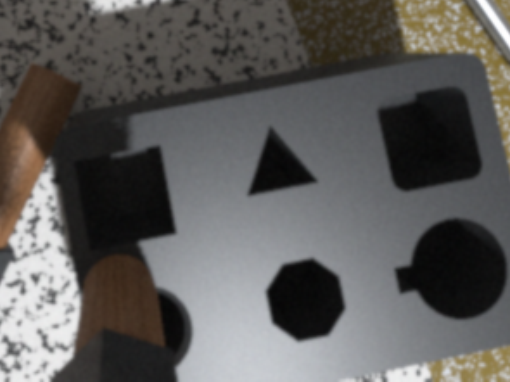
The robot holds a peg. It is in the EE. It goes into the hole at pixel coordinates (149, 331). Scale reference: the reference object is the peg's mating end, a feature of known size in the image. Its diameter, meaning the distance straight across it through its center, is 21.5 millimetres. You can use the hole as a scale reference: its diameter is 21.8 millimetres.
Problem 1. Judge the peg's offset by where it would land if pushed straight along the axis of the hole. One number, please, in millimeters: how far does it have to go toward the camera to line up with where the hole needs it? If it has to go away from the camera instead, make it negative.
-12 mm
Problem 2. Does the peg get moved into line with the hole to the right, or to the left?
right
